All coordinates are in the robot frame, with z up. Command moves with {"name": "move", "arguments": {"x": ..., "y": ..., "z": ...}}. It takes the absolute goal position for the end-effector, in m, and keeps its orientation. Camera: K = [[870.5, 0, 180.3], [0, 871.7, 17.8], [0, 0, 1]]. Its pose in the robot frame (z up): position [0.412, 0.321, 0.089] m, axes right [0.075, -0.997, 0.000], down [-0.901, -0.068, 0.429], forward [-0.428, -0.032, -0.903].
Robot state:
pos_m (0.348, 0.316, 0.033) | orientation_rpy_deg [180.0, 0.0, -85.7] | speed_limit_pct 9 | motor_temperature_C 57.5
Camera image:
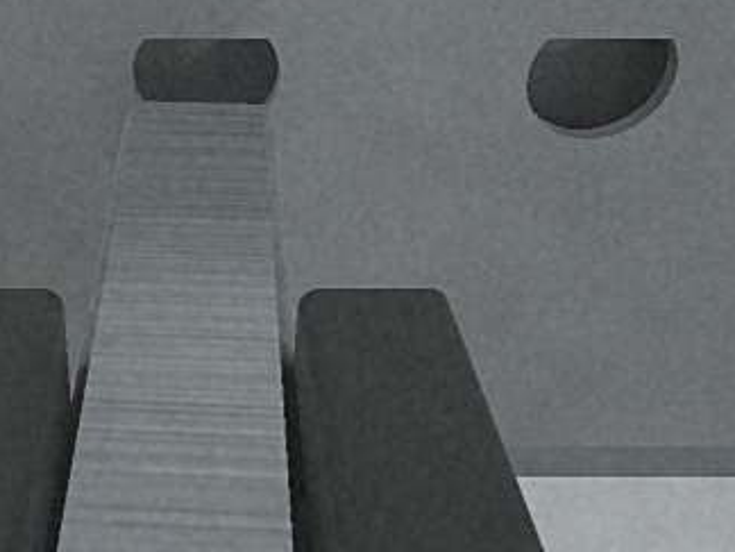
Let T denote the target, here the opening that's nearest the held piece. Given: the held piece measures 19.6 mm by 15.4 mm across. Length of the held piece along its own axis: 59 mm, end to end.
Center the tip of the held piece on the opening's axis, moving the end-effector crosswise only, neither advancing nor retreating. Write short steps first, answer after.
Now at (0.348, 0.316, 0.033)
Move by (0.005, -0.001, 0.000)
x: 0.348 + 0.005 = 0.353
y: 0.316 - 0.001 = 0.315
z: 0.033 + 0.000 = 0.033
=> {"name": "move", "arguments": {"x": 0.353, "y": 0.315, "z": 0.033}}
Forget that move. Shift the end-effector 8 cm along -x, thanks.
{"name": "move", "arguments": {"x": 0.268, "y": 0.316, "z": 0.033}}
